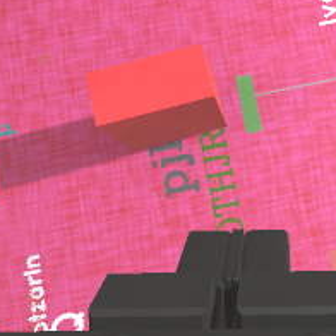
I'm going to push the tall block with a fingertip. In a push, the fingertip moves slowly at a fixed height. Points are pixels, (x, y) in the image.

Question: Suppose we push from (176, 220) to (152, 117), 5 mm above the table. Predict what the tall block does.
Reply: It slides, and turns clockwise by about 30° (seen from above).
